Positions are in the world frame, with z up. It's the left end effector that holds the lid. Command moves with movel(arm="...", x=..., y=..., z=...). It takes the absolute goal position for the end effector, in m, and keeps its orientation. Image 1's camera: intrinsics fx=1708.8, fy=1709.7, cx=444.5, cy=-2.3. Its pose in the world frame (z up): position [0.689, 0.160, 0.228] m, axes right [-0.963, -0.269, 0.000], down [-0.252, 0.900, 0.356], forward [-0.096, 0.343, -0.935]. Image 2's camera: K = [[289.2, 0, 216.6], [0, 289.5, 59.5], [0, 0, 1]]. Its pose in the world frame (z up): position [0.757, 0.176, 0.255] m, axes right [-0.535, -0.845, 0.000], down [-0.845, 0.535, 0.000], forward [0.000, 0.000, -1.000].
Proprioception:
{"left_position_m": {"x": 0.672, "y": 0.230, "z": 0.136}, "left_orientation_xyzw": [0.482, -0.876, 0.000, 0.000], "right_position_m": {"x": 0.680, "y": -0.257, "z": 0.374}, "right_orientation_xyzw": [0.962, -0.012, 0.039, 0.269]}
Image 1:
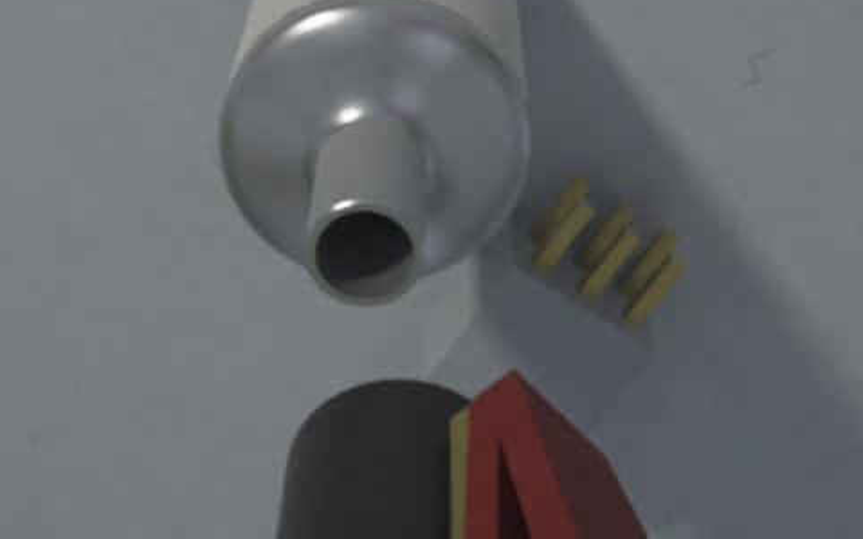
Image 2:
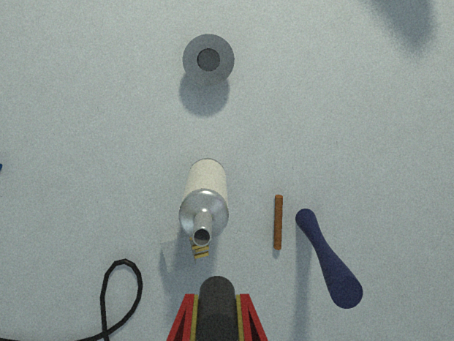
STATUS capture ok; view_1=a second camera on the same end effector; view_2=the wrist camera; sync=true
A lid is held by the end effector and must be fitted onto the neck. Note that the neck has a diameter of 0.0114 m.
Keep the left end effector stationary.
movel(arm="left", x=0.672, y=0.230, z=0.136)
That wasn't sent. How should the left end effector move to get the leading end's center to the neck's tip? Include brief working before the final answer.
Now at {"x": 0.672, "y": 0.230, "z": 0.136}
Move by {"x": 0.002, "y": 0.009, "z": -0.044}
x: 0.672 + 0.002 = 0.674
y: 0.230 + 0.009 = 0.239
z: 0.136 - 0.044 = 0.092
Answer: movel(arm="left", x=0.674, y=0.239, z=0.092)
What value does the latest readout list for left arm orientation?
[0.482, -0.876, 0.000, 0.000]
